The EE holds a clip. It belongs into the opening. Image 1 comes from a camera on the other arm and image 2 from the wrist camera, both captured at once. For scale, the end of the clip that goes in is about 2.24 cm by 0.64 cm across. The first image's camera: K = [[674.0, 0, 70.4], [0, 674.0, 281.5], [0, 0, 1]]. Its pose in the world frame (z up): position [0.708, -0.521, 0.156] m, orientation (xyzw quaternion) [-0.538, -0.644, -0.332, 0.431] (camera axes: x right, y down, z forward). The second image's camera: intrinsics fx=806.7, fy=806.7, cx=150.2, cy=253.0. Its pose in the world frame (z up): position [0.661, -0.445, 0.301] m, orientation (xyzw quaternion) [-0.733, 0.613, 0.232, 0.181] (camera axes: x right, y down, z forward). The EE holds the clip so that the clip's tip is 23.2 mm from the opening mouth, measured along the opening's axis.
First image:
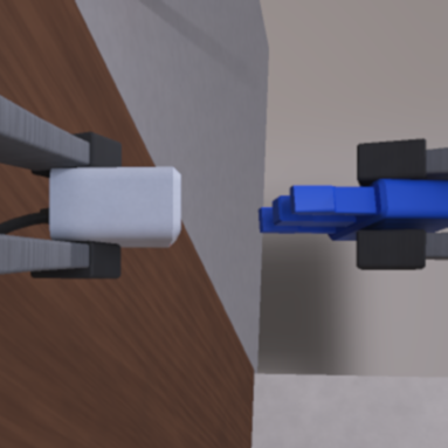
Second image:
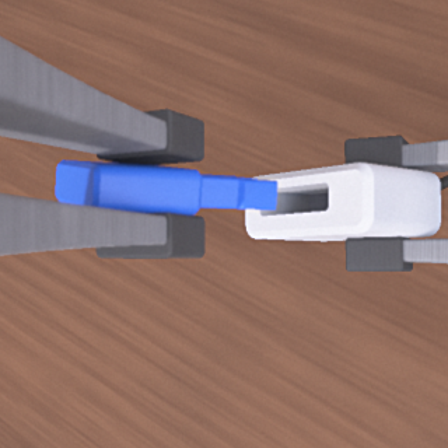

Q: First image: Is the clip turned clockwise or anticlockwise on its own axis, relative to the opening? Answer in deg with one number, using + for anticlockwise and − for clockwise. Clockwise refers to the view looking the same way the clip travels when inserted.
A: -10

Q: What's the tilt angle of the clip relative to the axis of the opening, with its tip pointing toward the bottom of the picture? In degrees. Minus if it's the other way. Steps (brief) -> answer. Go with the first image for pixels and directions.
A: Tip at (275, 210)
30 mm back along its center line: (391, 212)
If it were straight, that would be at (406, 209)
The difference has a component of 2.7 px toward the bottom of the picture
At about 4.17 px/mm, that's 2.7 / 4.17 = 0.6 mm
Its rear end leans asin(0.6 / 30) = 1° that way, so its tip points toward the top of the picture
=> -1

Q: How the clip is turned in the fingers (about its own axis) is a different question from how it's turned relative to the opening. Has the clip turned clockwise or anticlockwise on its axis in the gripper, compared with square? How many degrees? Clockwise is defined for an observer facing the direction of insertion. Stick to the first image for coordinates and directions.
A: 10° clockwise

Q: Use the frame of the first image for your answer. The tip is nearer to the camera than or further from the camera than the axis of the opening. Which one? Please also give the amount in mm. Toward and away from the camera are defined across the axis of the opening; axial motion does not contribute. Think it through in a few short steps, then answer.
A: The first image: tip at (275, 210), opening at (177, 215)
The second image: tip at (252, 192), opening at (292, 200)
Let g be the gap along the axis, d the offset away from the first image's camera, and s the offset downward in the first image
s ≈ -1.0 mm
In the first image it looks 23.4 mm out along the axis: 1.0 g - 0.04 d = 23.4
In the second image it looks 9.1 mm out along the axis: 0.67 g + 0.72 d + 0.18 s = 9.1
Solving: g = 23.1 mm, d = -8.6 mm
=> 8.6 mm nearer

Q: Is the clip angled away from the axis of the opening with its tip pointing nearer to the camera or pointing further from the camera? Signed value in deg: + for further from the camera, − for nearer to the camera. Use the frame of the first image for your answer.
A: -14

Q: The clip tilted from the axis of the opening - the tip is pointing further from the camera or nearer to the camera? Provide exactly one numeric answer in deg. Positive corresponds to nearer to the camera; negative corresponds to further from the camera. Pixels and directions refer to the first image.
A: 14
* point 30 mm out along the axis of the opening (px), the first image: (297, 214)
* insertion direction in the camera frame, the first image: [-0.99, -0.01, 0.12]
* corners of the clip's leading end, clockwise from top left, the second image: (232, 175), (278, 181), (275, 210), (230, 202)
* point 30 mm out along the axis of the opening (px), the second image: (205, 192)
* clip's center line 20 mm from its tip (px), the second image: (173, 188)
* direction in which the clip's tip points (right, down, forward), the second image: [0.91, 0.01, 0.41]
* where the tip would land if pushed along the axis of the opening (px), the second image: (319, 198)
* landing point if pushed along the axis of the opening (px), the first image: (178, 211)

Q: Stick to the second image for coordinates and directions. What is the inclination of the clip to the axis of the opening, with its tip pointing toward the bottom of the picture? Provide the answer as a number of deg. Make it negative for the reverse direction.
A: -2

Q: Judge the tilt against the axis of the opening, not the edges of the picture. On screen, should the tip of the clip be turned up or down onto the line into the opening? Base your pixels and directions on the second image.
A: down
